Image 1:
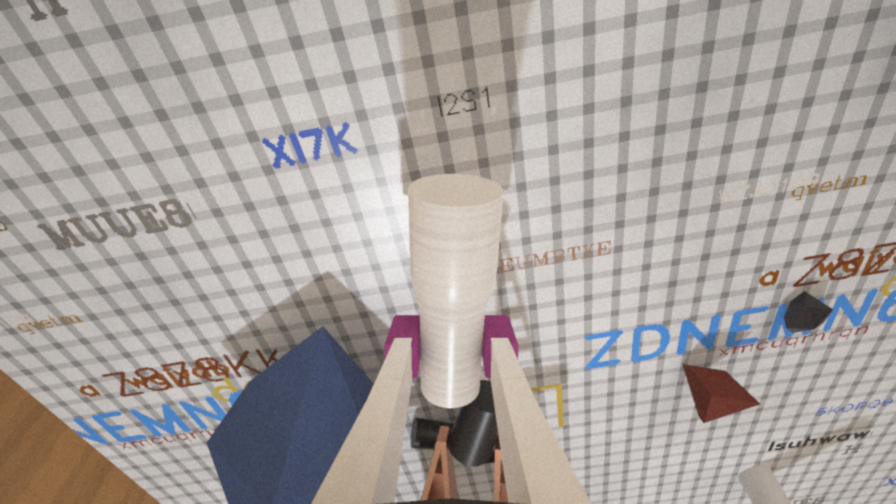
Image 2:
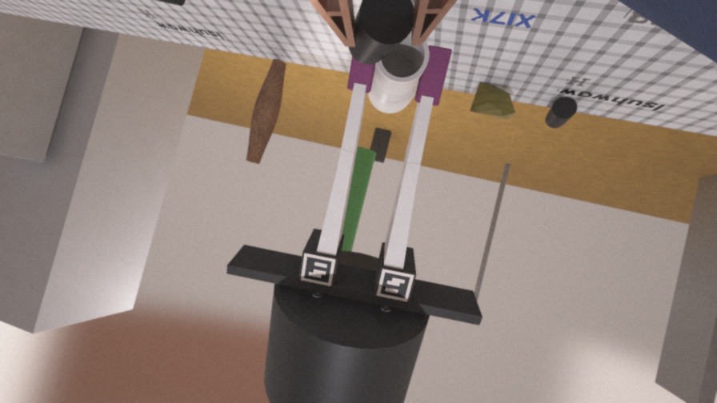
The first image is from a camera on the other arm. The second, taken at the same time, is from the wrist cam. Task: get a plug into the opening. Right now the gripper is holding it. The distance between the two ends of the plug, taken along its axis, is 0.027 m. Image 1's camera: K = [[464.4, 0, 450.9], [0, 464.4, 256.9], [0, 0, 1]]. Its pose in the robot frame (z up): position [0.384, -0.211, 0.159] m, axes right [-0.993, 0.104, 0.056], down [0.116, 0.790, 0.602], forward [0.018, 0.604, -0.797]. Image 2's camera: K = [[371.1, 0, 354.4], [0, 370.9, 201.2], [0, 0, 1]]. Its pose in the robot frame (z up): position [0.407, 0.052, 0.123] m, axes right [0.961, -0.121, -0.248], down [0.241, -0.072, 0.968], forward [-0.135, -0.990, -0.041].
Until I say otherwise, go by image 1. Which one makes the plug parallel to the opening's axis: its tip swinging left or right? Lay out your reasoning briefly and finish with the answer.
Tip at (488,396)
20 mm back along its center line: (474,434)
If it were straight, that would be at (485,437)
The difference has a component of 11.3 px left
At about 2.77 px/mm, that's 11.3 / 2.77 = 4.1 mm
Its tail end leans asin(4.1 / 20) = 12° that way, so its tip points right
Final answer: Left
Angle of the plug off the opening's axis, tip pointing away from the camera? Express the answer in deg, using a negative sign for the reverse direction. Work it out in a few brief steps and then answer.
Tip at (488,396)
20 mm back along its center line: (474,434)
If it were straight, that would be at (485,437)
The difference has a component of 1.1 px farther from the camera
At about 2.23 px/mm, that's 1.1 / 2.23 = 0.5 mm
Its tail end leans asin(0.5 / 20) = 1° that way, so its tip points closer to the camera
Final answer: -1
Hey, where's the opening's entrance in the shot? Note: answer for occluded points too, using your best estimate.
(450,385)
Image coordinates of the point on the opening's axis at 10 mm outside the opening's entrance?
(449,407)
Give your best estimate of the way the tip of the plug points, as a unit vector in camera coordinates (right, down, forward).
[0.22, -0.84, -0.49]
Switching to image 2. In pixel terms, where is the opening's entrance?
(402,54)
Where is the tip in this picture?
(368,43)
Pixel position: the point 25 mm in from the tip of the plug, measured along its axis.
(386,17)
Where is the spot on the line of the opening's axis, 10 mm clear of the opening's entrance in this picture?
(405,46)
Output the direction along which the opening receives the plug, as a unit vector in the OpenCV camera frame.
[0.03, -0.11, 0.99]
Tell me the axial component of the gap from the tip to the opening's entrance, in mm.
4.6 mm
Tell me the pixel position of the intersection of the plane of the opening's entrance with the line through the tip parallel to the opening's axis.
(367,47)
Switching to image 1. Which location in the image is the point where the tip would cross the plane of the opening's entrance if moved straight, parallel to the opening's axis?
(489,385)
